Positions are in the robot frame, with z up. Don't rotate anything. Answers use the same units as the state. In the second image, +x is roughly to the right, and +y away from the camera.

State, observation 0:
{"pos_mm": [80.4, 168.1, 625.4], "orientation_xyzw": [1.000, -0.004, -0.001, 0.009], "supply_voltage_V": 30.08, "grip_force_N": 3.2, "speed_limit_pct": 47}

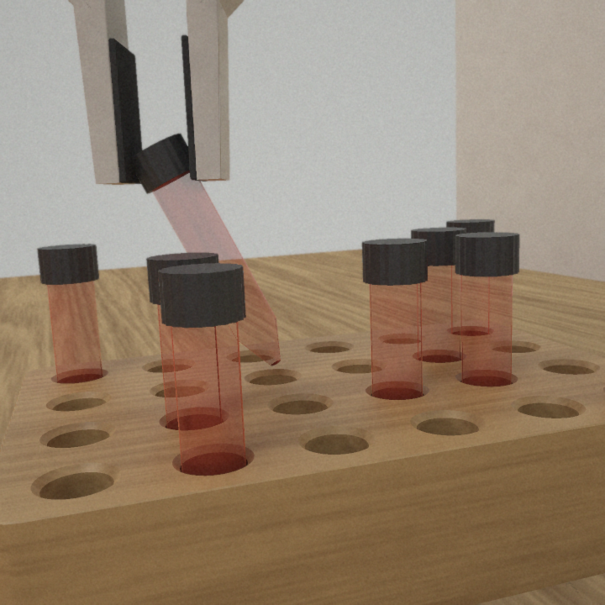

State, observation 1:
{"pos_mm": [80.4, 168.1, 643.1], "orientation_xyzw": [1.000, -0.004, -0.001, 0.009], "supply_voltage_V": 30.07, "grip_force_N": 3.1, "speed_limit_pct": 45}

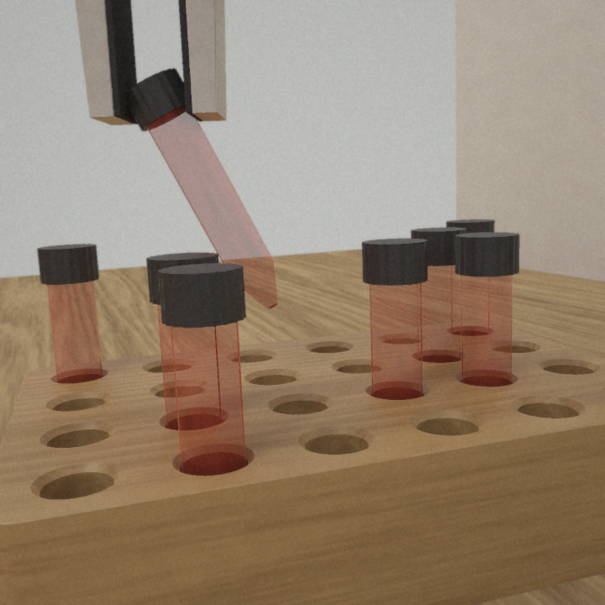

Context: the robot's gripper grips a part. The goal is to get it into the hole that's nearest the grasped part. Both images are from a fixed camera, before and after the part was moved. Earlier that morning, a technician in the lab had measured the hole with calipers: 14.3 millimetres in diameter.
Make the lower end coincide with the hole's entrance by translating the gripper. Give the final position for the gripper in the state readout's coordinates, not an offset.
[79.7, 162.7, 622.7]
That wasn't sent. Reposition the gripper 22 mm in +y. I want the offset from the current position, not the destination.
[0.0, 22.0, 0.0]
